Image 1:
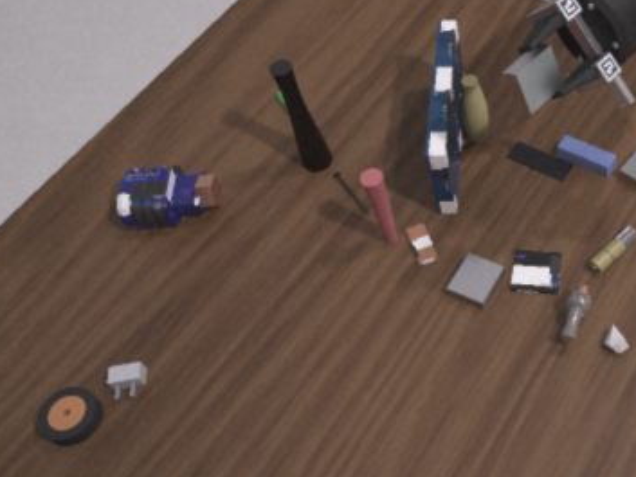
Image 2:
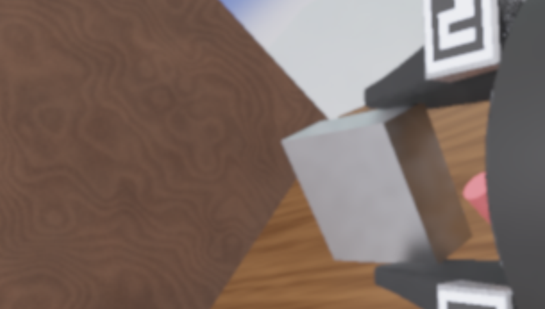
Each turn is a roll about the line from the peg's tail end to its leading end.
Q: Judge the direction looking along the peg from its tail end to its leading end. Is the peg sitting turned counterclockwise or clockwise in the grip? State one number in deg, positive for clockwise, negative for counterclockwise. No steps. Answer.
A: -23.6

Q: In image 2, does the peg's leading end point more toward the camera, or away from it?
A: away
